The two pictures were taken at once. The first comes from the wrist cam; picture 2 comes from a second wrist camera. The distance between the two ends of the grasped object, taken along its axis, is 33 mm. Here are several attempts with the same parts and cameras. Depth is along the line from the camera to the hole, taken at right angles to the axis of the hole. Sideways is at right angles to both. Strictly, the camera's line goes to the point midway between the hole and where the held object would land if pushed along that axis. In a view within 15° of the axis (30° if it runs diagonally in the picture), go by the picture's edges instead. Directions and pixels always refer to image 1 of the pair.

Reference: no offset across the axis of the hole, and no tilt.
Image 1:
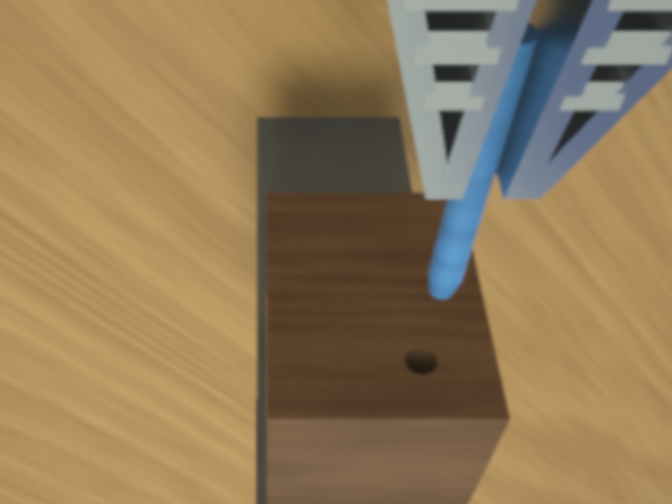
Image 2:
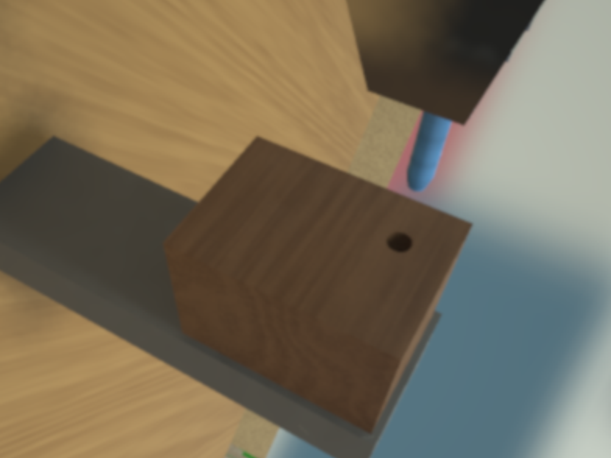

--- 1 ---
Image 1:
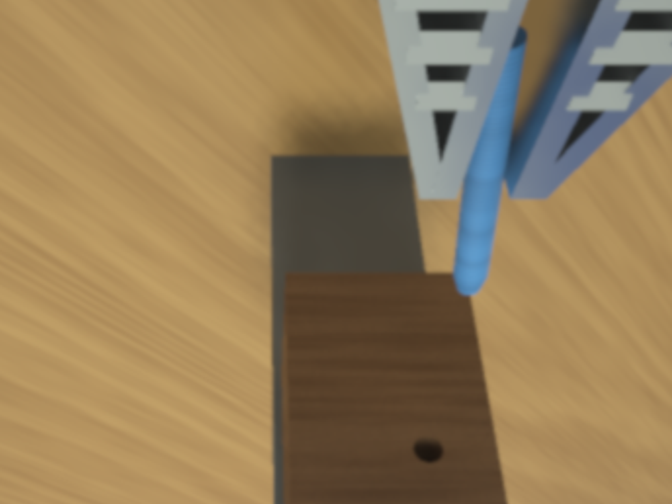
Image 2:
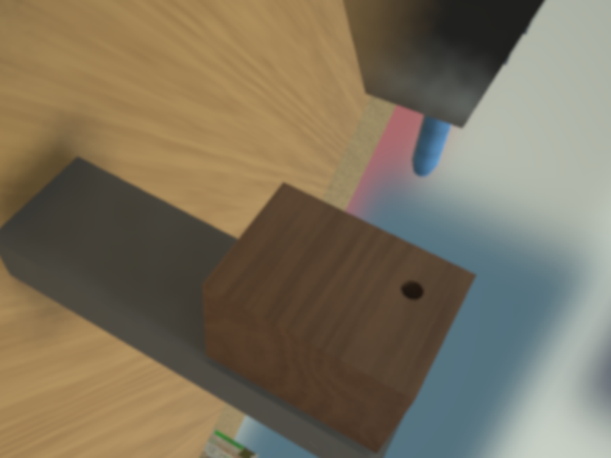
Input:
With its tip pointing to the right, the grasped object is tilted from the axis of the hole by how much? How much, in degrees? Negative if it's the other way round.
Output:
+8
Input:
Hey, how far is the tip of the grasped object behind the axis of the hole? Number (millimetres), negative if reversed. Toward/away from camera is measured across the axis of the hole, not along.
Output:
+6.6
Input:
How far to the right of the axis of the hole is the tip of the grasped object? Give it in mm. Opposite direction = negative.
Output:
-2.7
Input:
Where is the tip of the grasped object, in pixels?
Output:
[468, 286]
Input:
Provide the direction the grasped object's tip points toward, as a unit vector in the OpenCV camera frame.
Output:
[0.14, 0.52, 0.84]
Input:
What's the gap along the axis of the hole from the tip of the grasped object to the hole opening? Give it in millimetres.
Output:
29.9 mm

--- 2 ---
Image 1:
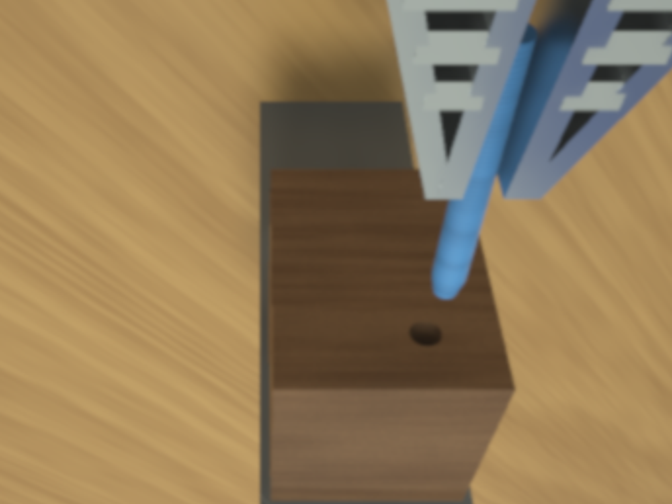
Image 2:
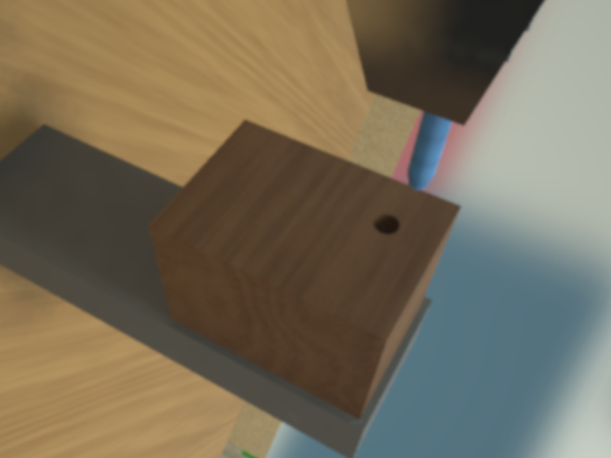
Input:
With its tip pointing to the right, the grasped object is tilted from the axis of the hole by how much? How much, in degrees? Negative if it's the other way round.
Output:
+1
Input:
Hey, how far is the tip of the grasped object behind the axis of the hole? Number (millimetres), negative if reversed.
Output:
-3.1
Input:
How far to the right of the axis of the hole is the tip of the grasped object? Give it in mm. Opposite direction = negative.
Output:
+0.9
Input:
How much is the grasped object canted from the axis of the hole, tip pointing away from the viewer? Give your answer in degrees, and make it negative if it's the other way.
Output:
0
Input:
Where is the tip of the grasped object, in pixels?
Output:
[445, 290]
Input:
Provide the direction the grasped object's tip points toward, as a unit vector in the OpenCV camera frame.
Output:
[0.02, 0.55, 0.83]
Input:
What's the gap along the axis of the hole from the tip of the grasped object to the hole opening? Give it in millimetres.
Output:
11.9 mm

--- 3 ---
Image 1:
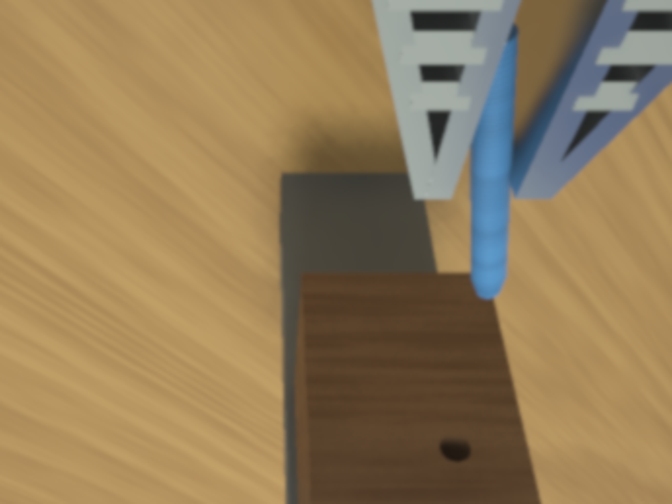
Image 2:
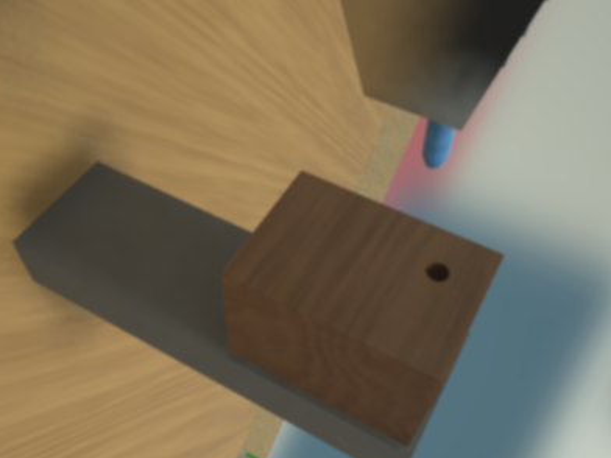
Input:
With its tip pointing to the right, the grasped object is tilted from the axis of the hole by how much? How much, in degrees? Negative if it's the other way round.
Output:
+13
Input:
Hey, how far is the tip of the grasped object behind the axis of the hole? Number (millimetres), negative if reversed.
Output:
+6.4
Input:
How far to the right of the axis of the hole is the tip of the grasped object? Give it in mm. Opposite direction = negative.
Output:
-3.4
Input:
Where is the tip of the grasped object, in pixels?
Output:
[488, 289]
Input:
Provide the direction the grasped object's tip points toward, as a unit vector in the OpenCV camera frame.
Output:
[0.23, 0.56, 0.80]
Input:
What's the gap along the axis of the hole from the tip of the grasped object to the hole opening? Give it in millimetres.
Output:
25.6 mm

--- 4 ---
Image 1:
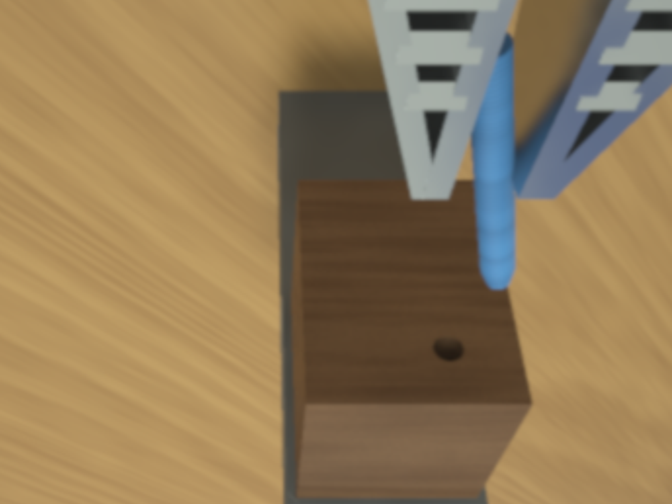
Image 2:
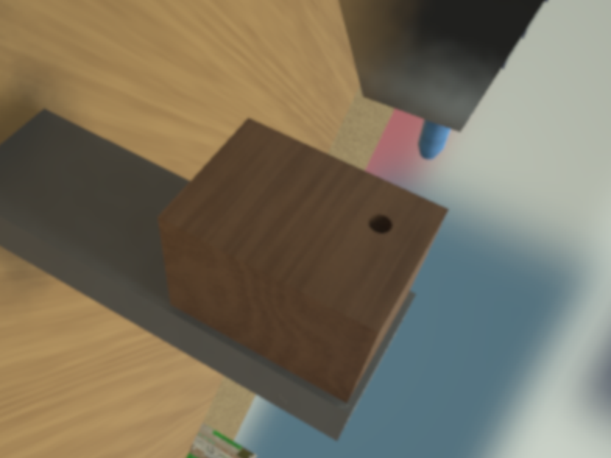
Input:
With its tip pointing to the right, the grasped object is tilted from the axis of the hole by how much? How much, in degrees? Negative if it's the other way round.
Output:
+15
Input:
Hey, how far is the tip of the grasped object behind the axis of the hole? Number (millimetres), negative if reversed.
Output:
-2.3
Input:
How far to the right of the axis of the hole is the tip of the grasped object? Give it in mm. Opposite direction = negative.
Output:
+2.9
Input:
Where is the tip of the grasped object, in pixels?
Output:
[498, 280]
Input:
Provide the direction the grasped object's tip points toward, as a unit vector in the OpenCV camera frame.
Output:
[0.29, 0.48, 0.83]
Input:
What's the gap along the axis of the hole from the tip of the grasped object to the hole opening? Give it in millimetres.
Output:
18.9 mm

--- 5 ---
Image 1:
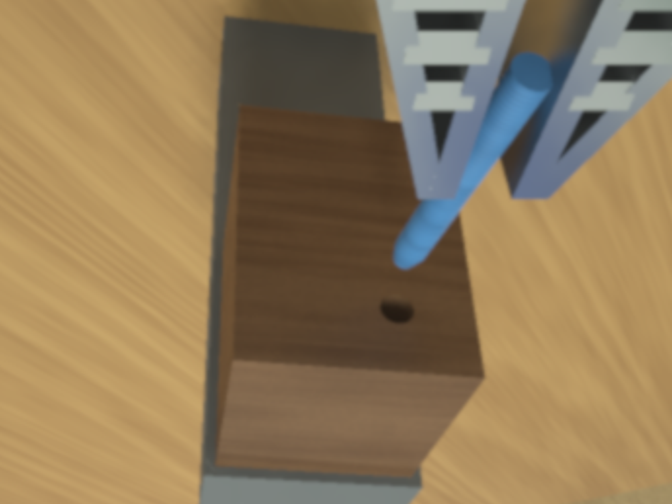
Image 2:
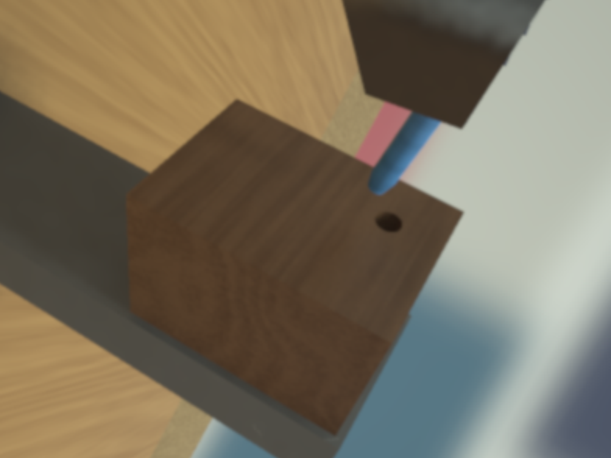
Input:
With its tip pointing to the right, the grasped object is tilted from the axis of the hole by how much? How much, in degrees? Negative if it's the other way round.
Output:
-7
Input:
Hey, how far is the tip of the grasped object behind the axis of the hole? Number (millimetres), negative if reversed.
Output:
+3.5
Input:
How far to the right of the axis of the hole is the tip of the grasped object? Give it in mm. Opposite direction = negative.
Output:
-1.9
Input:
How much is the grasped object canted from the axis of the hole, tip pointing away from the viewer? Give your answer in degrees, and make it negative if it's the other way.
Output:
+8
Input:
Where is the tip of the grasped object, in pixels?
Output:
[404, 258]
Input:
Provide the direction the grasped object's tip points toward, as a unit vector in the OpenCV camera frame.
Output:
[-0.17, 0.29, 0.94]
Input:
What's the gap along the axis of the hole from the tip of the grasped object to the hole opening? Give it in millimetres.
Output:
5.4 mm
